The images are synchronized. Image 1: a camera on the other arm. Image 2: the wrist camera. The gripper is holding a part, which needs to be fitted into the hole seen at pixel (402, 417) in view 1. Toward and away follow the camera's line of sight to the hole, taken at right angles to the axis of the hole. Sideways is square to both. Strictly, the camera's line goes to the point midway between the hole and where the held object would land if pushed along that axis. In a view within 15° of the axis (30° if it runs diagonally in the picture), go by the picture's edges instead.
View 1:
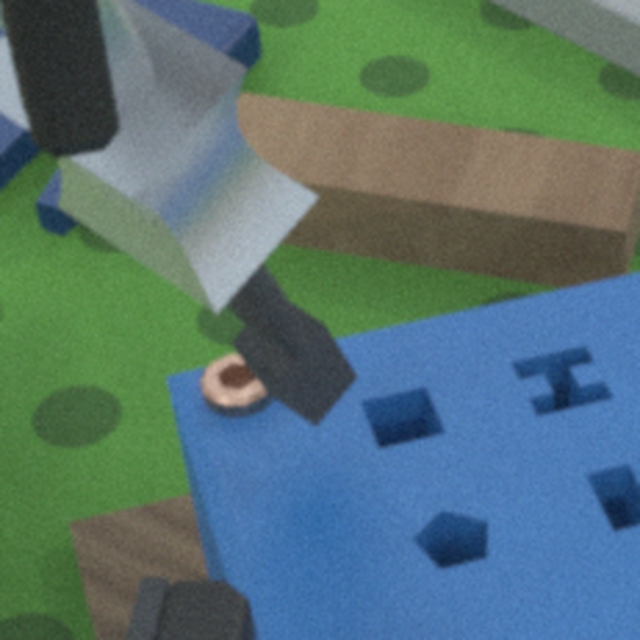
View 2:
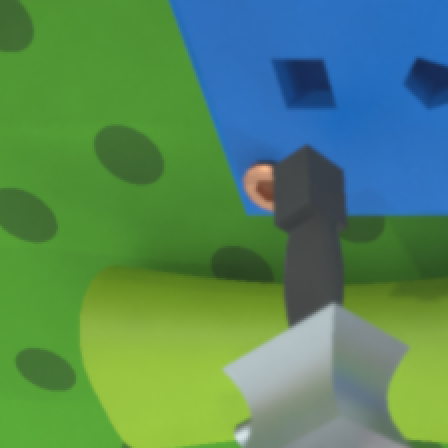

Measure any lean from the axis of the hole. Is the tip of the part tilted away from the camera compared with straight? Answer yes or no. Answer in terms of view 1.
yes
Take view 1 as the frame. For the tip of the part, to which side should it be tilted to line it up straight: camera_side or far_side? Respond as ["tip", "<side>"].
["tip", "camera_side"]
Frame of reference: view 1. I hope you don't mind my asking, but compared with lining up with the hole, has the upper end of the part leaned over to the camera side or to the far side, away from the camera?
Camera side
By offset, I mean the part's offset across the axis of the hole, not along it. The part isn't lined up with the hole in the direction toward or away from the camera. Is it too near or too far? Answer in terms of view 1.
Too near
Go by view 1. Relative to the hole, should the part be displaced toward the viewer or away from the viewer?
Away from the viewer
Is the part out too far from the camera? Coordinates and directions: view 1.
No
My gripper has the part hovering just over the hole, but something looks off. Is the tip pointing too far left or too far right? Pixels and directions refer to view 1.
Too far right.
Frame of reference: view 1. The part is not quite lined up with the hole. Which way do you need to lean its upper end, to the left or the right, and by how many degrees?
To the right, 15°
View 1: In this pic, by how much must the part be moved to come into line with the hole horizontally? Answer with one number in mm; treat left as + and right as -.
-7.1 mm
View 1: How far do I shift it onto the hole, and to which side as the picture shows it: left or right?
7.1 mm to the right
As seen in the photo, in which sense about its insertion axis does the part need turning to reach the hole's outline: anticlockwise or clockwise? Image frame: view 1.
clockwise
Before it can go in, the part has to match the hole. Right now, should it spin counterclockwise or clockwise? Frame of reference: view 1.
clockwise
